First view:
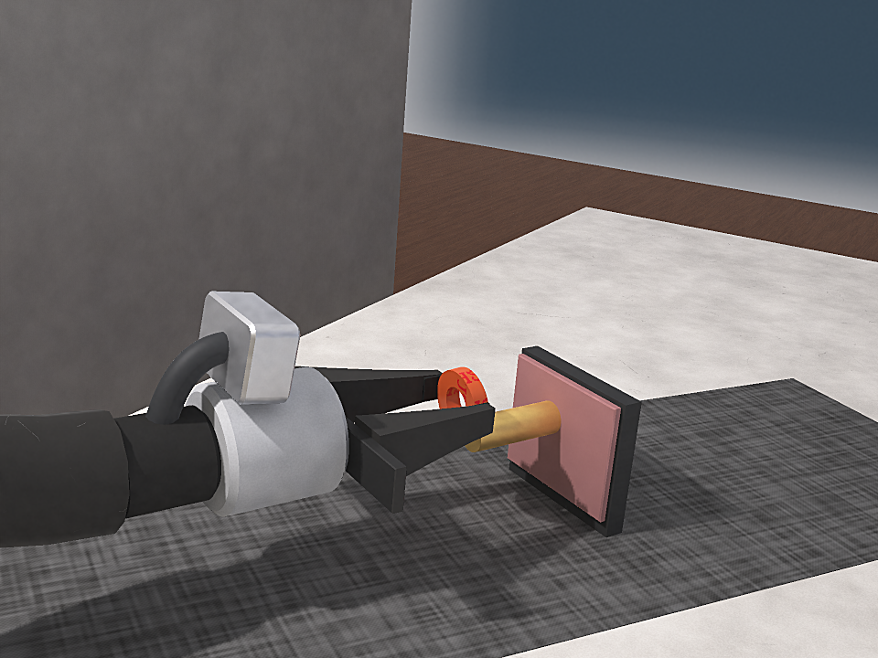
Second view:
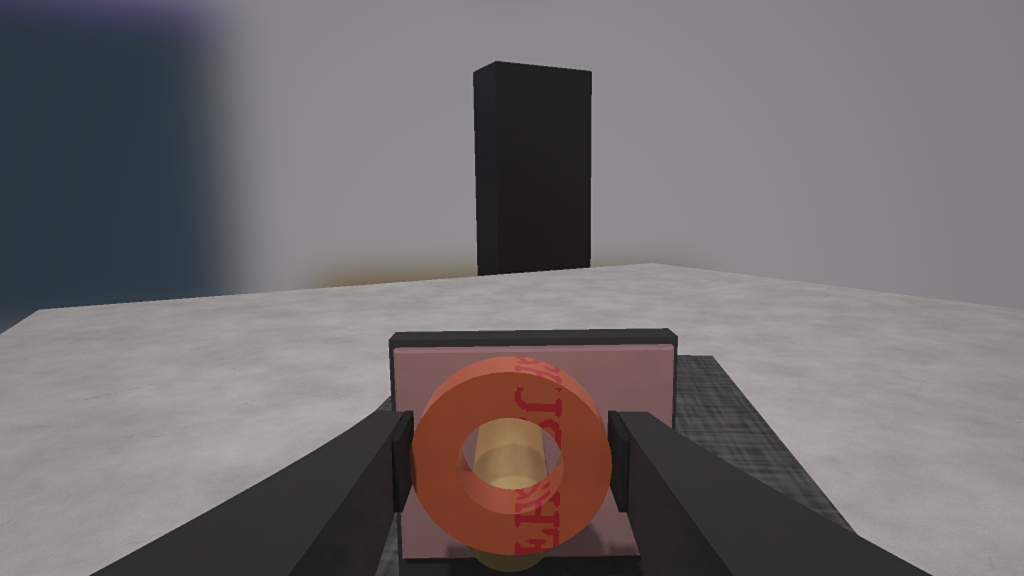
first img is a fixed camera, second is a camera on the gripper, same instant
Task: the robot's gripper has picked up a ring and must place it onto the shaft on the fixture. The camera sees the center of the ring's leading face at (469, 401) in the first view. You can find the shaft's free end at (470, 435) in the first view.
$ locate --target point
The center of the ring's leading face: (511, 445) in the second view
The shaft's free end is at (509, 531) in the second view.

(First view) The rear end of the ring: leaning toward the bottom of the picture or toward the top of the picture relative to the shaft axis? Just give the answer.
down
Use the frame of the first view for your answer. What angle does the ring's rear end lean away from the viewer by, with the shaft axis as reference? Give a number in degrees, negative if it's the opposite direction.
4.2
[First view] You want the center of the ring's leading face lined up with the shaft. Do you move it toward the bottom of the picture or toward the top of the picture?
down
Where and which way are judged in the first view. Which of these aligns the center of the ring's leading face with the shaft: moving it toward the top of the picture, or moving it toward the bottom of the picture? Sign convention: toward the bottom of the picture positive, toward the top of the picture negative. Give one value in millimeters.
17
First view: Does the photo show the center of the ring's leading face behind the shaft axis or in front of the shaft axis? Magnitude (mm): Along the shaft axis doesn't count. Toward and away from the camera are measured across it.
in front, 11 mm
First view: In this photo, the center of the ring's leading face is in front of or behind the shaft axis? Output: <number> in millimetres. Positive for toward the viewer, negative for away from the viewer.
11
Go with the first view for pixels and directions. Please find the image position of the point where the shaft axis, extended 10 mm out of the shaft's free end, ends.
(455, 438)
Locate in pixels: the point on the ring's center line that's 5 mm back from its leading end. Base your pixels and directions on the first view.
(461, 403)
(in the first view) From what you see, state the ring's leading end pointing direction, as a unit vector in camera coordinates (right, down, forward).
[0.85, -0.20, 0.48]
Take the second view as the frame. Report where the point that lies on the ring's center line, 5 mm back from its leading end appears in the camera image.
(510, 457)
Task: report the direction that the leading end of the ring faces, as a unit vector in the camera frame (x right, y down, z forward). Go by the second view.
[0.03, -0.23, 0.97]
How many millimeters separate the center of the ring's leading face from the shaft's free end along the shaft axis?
3 mm
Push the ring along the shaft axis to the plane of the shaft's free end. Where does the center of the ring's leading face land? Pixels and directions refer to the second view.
(511, 438)
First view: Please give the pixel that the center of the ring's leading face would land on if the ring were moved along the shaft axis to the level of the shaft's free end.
(474, 400)
